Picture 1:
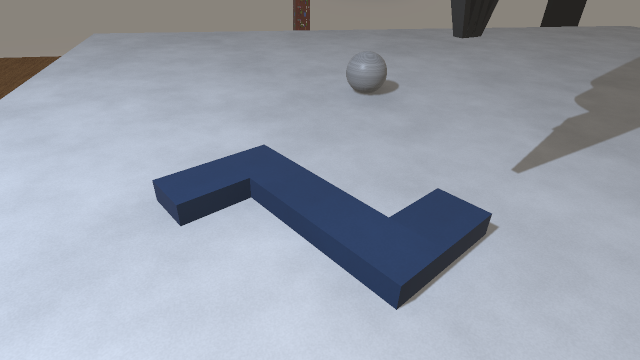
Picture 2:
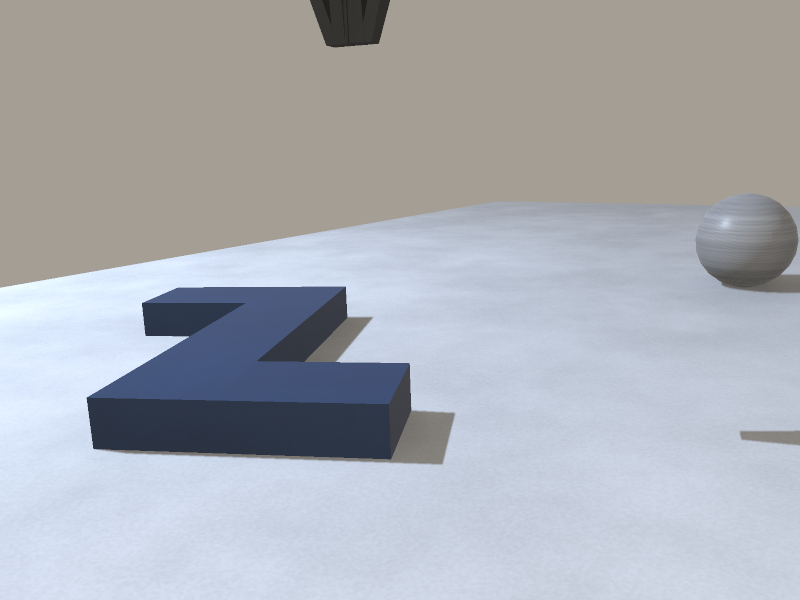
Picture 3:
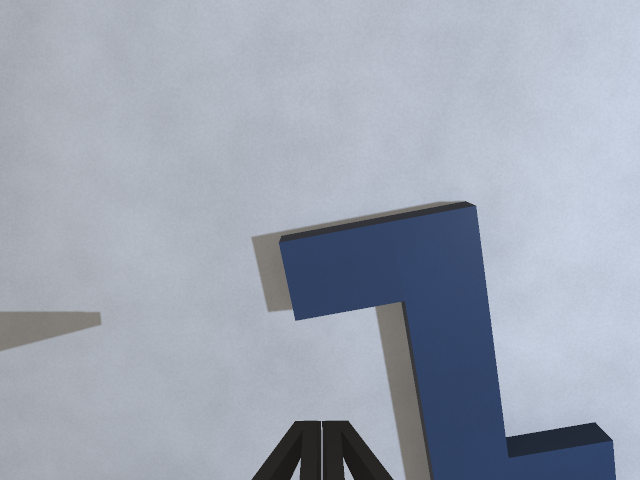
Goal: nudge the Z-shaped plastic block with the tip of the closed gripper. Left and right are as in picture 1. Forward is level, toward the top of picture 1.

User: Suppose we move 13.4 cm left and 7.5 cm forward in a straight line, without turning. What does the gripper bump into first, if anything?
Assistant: Nothing
